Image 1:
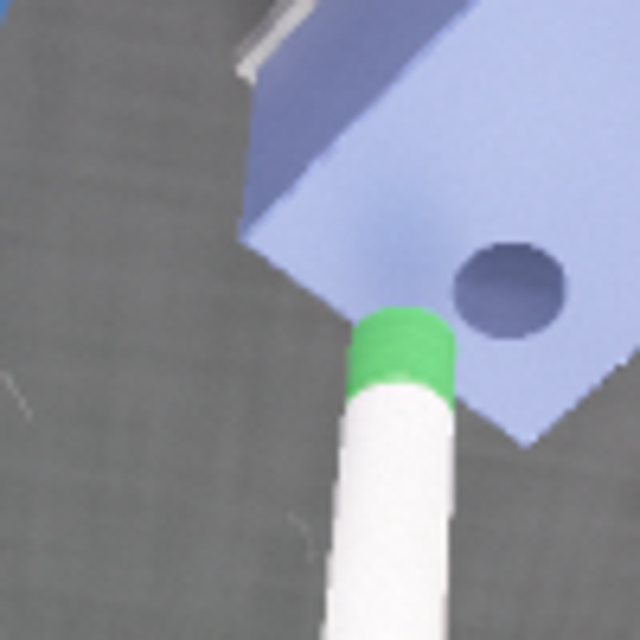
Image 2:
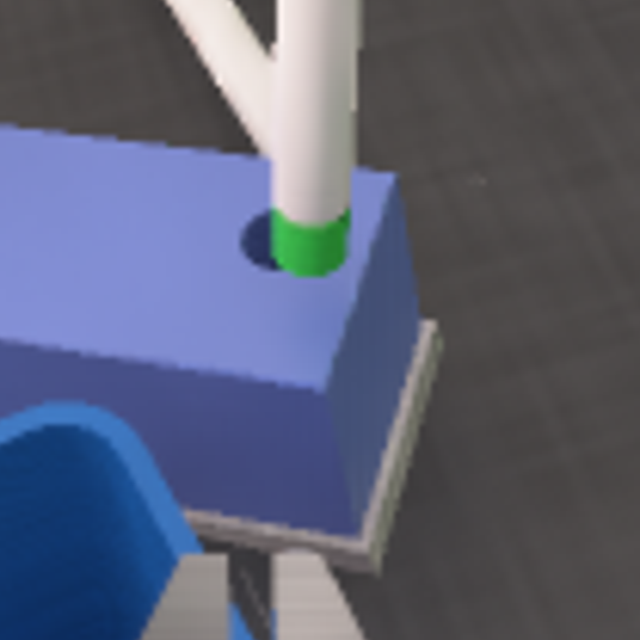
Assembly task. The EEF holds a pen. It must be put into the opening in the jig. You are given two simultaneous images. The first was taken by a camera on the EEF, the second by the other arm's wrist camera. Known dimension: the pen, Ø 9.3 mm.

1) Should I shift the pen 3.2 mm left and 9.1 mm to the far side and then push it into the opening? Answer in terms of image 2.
No. Swing the pen's rear end 9.2 degrees left, pivoting on its leading end. Then make that move, and push it straight in.
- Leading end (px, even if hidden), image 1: (403, 337)
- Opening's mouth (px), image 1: (509, 291)
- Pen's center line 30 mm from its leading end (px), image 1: (386, 597)
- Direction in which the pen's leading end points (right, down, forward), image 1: [0.05, -0.74, 0.67]
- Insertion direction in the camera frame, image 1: [0.00, -0.63, 0.78]
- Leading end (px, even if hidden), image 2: (310, 254)
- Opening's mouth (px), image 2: (280, 238)
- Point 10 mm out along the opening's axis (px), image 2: (268, 186)
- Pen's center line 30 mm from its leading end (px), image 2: (315, 80)
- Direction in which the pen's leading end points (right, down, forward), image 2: [-0.01, 0.74, 0.67]
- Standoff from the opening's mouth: 6.3 mm
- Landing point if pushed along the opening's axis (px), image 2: (317, 286)
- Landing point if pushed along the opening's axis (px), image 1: (403, 298)
